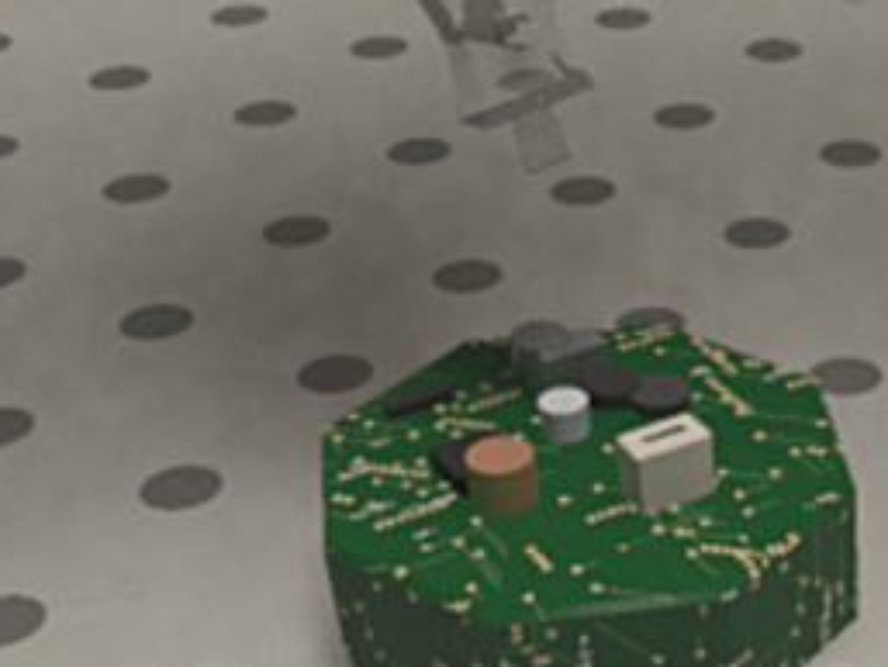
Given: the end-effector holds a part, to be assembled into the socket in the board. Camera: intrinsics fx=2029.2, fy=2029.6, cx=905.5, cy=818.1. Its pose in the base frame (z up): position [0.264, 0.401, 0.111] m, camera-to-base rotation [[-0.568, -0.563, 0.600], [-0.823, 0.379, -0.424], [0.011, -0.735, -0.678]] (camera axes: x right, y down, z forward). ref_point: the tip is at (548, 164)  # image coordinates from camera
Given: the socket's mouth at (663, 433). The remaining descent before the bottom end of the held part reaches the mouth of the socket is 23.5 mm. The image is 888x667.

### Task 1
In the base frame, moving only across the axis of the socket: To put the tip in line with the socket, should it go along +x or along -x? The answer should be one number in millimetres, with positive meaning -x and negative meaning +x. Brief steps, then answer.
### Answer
Move right ≈ 10.1 mm, along [-0.43, -0.90, 0.00]
Move to the far side ≈ -21.2 mm, along [0.90, -0.43, 0.00]
x: 10.1 × -0.43 + -21.2 × 0.9 = -23.4 mm
So: 23.4
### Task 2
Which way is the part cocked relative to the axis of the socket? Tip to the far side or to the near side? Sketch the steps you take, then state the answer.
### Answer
If it were straight, the part would be seen about 65° from end-on
It's seen about 78° from end-on
Its tail end leans 78 - 65 = 13° to the far side, so its tip points to the near side
So: near side
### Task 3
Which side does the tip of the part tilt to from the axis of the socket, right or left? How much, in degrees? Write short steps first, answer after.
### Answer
Tip at (548, 164)
10 mm back along its center line: (516, 77)
If it were straight, that would be at (539, 79)
The difference has a component of 22.6 px left
At about 9.05 px/mm, that's 22.6 / 9.05 = 2.5 mm
Its tail end leans asin(2.5 / 10) = 14° that way, so its tip points right
So: 14° right
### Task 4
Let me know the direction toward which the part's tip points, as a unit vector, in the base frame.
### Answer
[-0.30, -0.13, -0.95]
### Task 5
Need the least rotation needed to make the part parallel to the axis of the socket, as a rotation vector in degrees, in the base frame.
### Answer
[8, -17, 0]
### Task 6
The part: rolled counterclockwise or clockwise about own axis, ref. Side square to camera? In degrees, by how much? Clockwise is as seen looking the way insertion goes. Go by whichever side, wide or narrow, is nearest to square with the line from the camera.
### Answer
Unclear from this view: probably between 3° counterclockwise and 34° counterclockwise. A closer look or another angle would help.
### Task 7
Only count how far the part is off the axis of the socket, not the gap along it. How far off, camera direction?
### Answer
21.2 mm too far from the camera.
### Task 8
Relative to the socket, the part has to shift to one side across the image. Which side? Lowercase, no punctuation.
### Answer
right
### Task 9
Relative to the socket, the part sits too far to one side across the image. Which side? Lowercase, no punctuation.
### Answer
left
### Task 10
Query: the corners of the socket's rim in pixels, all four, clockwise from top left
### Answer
(638, 438), (682, 423), (688, 429), (645, 444)
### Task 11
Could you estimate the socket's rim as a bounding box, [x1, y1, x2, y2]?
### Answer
[638, 423, 688, 444]
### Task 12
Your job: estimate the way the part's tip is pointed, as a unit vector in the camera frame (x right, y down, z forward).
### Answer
[0.27, 0.81, 0.52]
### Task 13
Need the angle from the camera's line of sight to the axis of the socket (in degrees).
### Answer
58
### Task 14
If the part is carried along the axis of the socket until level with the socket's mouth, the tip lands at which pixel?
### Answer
(569, 347)
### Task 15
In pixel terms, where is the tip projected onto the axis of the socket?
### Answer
(648, 245)
